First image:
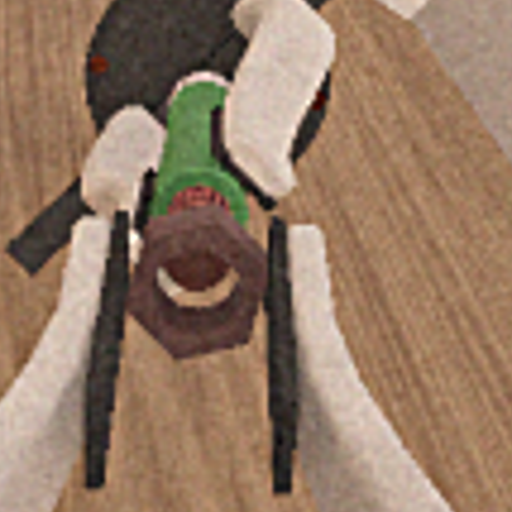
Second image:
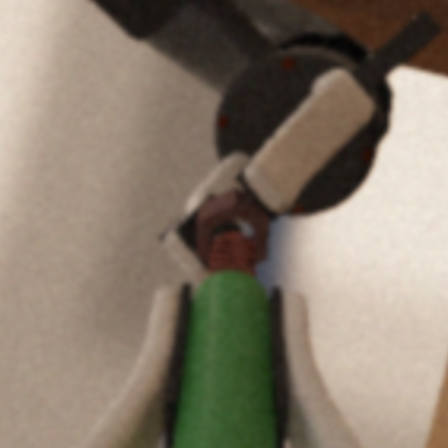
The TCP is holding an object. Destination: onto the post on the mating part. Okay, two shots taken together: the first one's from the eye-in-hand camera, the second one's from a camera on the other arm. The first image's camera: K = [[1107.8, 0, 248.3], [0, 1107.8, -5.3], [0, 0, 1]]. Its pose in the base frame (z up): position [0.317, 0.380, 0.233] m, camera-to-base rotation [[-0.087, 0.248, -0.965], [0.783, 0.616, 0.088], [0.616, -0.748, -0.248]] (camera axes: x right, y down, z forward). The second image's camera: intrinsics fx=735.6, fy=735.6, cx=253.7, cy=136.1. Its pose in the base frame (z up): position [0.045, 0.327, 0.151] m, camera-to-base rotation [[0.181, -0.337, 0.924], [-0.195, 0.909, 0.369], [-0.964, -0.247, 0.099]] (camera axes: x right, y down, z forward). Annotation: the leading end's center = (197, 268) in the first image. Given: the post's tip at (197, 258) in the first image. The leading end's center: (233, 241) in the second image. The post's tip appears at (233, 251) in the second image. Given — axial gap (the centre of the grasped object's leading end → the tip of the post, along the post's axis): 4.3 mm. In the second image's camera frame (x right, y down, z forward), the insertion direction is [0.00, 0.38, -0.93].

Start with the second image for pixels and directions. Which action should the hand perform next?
It's lined up and straight, so slide it straight on.
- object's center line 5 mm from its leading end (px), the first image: (197, 282)
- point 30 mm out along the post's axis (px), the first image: (192, 352)
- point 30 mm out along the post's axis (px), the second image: (236, 189)
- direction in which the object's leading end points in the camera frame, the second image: [0.00, 0.38, -0.93]
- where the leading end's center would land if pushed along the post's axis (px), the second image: (232, 251)
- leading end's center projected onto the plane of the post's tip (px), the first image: (198, 257)
